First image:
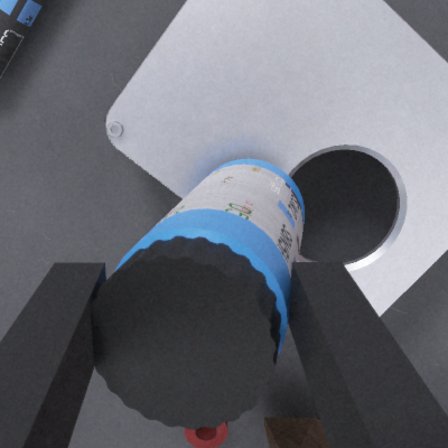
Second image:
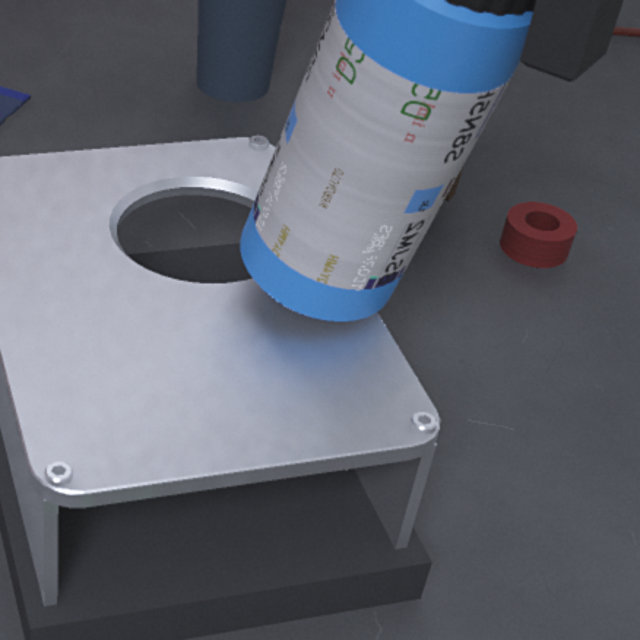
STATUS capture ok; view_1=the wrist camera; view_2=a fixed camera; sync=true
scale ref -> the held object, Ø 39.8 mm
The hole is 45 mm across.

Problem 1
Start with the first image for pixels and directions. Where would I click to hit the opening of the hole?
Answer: (340, 211)
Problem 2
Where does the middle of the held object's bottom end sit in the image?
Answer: (249, 212)
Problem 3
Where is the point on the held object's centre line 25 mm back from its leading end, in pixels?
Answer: (238, 233)
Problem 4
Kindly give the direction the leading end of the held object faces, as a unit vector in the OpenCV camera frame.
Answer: [0.22, -0.34, 0.91]
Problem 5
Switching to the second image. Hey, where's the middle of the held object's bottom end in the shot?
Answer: (314, 267)
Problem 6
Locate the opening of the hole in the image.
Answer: (202, 227)
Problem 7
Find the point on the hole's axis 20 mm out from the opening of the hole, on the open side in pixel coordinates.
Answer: (209, 160)
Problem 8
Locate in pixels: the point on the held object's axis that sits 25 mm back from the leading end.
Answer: (350, 191)
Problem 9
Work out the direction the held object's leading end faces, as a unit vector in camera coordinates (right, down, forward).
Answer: [-0.25, 0.60, 0.76]
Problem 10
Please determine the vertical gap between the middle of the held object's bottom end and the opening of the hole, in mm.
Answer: 4 mm
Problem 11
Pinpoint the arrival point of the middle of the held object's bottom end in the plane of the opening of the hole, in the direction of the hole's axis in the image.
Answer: (312, 281)
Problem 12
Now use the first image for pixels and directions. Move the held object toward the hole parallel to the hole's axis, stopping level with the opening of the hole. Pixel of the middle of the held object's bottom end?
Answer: (248, 209)
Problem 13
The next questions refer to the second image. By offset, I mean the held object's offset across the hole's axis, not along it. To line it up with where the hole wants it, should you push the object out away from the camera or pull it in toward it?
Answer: Push out
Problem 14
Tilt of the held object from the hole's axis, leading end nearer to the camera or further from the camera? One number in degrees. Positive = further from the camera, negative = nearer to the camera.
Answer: 6.3
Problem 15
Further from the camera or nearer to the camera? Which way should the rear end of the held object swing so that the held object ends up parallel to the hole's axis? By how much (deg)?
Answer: further, 6.3 deg
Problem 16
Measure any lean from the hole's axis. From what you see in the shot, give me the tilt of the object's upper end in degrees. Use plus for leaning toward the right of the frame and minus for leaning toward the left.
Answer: 11.5°
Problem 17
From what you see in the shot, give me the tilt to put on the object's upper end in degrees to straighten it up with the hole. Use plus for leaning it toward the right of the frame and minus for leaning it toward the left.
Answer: -11.5°
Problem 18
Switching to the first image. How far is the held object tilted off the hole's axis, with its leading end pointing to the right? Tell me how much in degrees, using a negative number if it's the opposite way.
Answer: 13.1
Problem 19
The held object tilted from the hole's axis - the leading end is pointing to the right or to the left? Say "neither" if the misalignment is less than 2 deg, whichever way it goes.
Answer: right
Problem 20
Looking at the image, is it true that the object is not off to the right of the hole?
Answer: Yes
